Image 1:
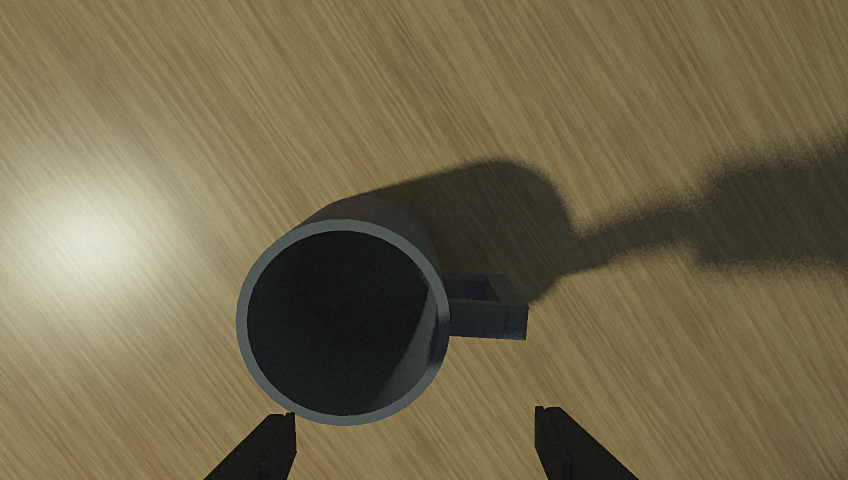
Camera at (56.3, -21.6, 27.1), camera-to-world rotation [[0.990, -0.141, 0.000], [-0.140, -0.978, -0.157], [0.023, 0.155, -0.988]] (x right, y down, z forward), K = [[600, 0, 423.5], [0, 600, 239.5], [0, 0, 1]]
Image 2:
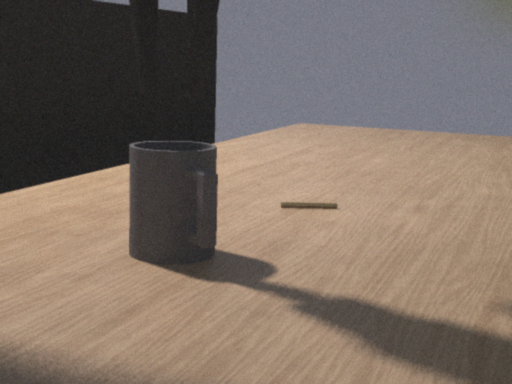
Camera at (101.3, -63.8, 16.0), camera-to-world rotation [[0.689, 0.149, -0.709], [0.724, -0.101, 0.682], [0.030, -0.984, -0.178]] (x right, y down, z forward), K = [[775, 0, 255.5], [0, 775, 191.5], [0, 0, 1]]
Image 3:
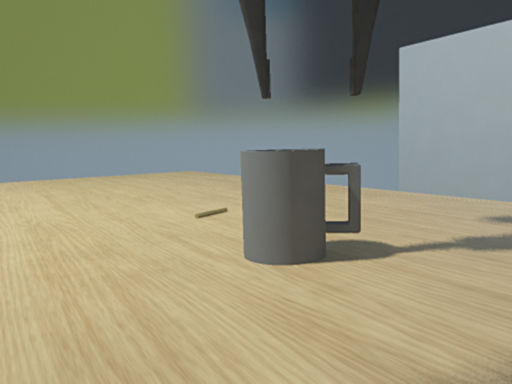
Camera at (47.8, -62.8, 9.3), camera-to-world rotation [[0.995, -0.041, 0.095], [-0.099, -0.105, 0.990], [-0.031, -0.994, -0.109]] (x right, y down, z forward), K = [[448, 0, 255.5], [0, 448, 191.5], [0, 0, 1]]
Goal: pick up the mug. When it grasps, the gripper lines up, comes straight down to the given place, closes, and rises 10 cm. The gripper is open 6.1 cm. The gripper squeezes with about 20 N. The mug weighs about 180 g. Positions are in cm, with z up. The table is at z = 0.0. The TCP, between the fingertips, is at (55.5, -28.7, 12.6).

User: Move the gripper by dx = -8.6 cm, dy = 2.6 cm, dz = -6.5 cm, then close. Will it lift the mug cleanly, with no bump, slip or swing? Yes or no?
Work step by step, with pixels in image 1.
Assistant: Open fingertips: (78, 312) and (251, 308)
Their height above the table: 6.1 cm
Way in: a finger hits the mug at (235, 318).
Answer: No
